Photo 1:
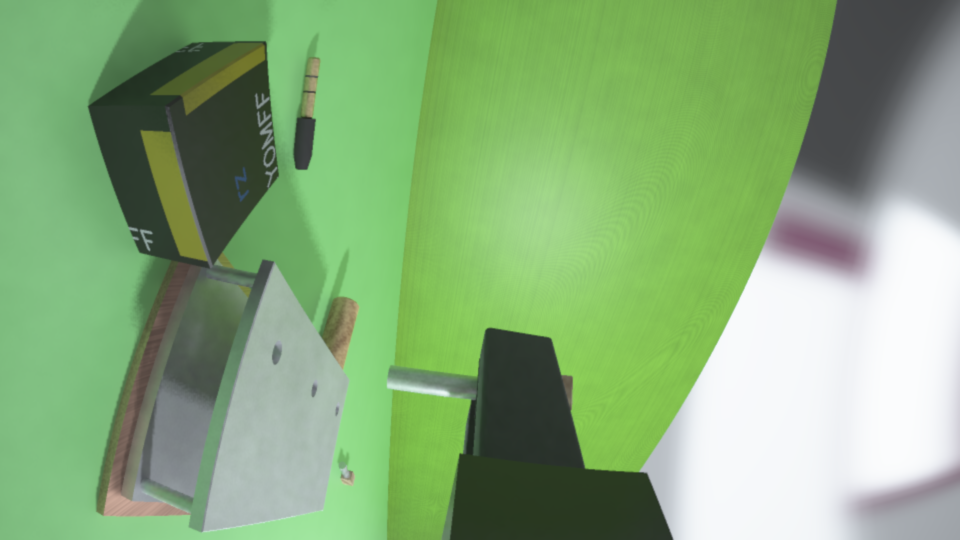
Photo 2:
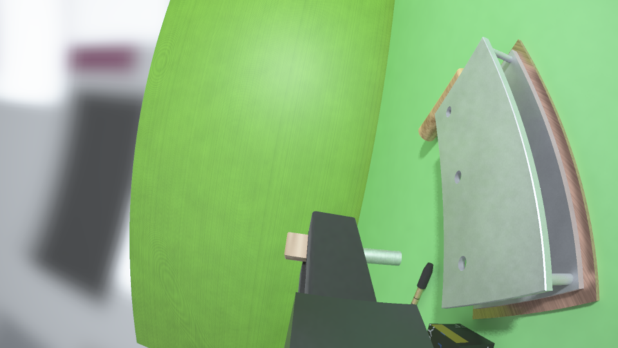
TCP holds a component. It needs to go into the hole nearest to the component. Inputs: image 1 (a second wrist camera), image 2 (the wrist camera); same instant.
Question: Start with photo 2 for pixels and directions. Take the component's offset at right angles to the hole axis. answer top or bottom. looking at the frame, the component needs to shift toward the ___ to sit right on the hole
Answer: top
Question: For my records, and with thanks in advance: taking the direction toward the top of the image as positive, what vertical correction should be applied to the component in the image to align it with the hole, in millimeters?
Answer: +1.0 mm
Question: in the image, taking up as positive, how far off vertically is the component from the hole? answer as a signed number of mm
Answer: -1.0 mm
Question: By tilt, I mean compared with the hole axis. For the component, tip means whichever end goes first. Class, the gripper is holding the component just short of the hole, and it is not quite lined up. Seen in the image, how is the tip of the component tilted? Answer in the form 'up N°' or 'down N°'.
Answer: up 3°
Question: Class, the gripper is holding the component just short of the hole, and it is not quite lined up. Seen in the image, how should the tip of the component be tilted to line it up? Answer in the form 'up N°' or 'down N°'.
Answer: down 3°
